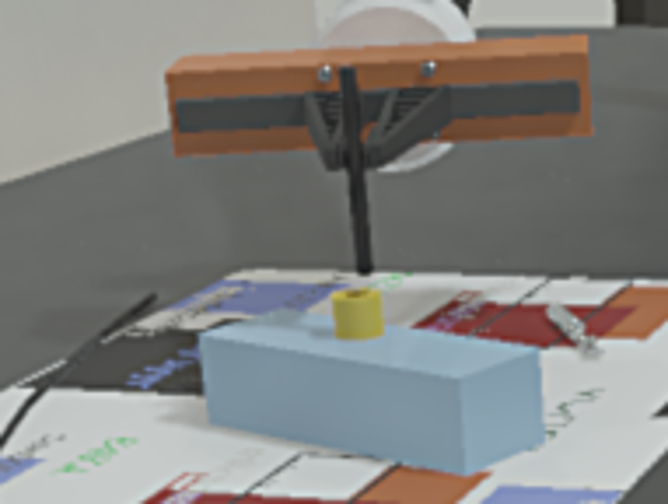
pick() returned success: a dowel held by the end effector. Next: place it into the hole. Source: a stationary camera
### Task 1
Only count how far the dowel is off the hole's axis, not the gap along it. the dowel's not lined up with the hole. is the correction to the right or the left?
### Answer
to the left
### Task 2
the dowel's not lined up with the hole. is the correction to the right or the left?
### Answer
to the left
